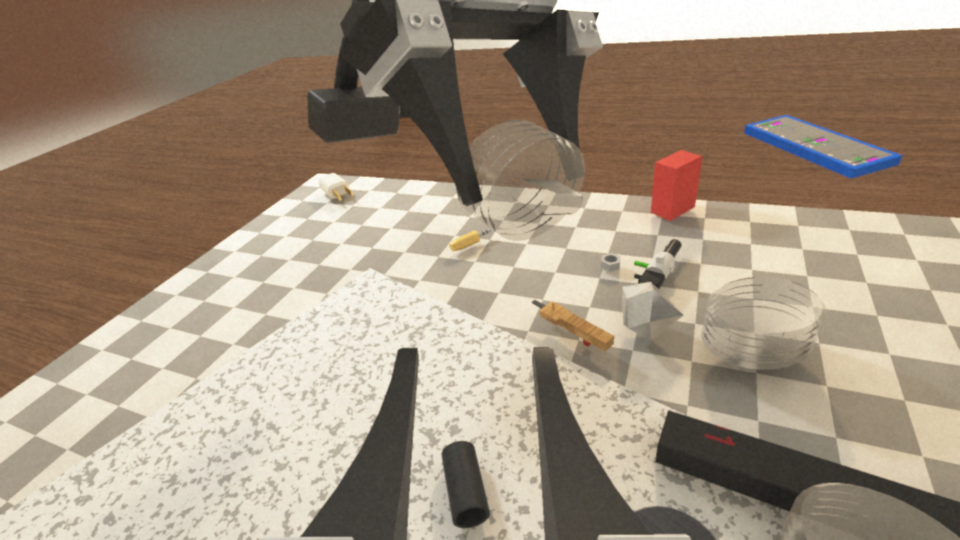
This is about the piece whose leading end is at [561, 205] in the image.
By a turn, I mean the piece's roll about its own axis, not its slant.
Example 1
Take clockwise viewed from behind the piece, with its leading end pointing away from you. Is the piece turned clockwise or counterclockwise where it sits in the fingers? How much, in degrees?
12° counterclockwise
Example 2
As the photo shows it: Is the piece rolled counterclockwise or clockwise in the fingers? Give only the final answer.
clockwise
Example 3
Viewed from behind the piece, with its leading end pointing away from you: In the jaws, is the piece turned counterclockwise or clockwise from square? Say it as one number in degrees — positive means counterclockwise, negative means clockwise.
+12
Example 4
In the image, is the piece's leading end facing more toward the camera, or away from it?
toward
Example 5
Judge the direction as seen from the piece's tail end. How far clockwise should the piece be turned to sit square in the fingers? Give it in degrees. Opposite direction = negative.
+12
